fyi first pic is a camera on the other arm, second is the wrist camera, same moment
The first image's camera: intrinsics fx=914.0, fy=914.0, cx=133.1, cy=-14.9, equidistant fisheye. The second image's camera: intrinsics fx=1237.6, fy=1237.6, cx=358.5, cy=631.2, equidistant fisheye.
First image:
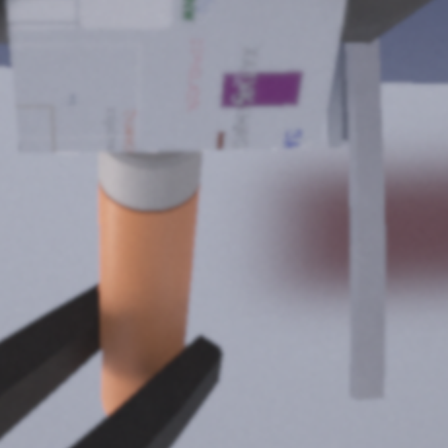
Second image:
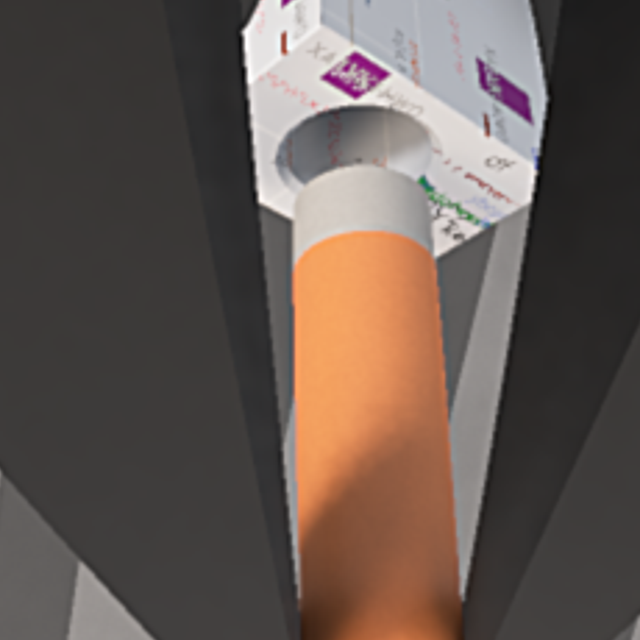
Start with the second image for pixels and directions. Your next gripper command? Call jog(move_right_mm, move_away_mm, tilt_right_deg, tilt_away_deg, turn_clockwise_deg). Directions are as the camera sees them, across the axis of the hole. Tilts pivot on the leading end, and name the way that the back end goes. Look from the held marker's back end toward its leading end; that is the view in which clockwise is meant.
jog(0.0, 0.5, 0, 0, 0)
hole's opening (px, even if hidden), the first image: (154, 89)
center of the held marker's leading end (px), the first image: (151, 128)
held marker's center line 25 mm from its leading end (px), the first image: (147, 229)
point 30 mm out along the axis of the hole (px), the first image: (149, 216)
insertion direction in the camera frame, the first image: [0.01, -0.85, -0.53]
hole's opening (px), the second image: (359, 160)
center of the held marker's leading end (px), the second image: (361, 203)
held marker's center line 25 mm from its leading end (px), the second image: (369, 362)
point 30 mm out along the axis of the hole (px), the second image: (367, 343)
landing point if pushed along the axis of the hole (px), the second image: (359, 158)
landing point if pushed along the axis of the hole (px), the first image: (152, 91)
